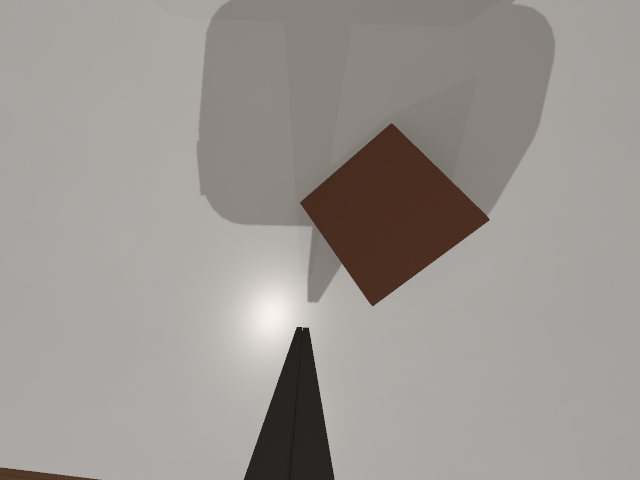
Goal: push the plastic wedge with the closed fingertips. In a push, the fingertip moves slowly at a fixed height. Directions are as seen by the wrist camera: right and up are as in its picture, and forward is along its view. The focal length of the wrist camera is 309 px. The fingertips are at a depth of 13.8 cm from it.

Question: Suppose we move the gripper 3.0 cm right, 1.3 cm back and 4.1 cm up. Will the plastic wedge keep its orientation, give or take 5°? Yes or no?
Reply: Yes
